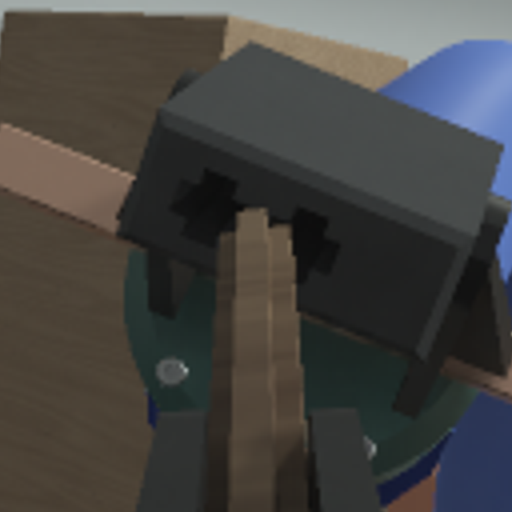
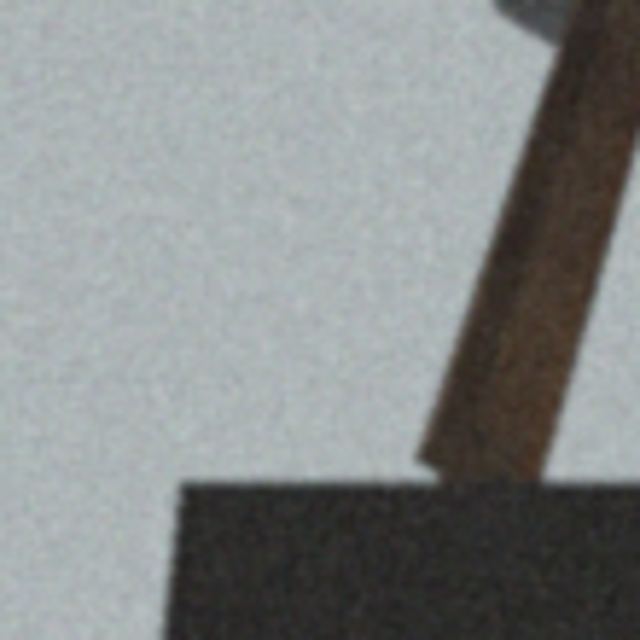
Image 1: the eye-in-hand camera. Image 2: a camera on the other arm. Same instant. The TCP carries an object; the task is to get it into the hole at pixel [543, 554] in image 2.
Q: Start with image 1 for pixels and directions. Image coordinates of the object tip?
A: (256, 243)

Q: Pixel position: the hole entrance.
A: (300, 245)

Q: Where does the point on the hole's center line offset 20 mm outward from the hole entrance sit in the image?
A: (265, 297)

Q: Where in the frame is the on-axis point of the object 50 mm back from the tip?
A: (257, 425)

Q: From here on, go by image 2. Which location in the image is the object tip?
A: (477, 475)

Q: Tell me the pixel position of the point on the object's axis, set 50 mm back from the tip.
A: (615, 38)

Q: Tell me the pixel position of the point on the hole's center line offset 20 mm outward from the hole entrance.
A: (540, 332)

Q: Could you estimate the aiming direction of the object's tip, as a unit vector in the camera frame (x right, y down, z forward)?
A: [-0.13, 0.71, -0.69]

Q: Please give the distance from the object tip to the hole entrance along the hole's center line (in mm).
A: 7.7 mm

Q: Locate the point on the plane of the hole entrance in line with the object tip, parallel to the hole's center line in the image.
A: (476, 565)

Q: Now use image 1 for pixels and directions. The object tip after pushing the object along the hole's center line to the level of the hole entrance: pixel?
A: (270, 225)

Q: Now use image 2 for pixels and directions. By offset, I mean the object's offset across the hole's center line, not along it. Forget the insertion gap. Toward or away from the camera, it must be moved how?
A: Toward the camera

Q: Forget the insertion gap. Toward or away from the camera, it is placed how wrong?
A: Too far away from the camera

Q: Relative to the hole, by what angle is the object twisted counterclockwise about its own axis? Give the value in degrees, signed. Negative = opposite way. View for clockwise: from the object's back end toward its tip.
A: +27

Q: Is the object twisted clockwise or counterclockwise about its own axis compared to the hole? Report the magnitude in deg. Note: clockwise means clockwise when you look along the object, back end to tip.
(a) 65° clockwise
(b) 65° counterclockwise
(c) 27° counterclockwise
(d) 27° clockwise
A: c

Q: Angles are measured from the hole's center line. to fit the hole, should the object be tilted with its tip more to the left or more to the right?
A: right

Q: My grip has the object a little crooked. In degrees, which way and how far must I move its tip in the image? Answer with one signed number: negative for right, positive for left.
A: -12°

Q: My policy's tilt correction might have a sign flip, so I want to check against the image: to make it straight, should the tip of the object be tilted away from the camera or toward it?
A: The tip should be tilted away from the camera.

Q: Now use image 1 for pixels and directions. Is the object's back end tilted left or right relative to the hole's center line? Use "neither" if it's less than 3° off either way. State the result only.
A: right

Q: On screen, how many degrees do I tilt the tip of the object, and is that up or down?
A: 2°, down

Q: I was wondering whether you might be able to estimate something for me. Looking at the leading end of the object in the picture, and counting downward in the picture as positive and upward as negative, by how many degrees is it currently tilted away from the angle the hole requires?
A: -2°
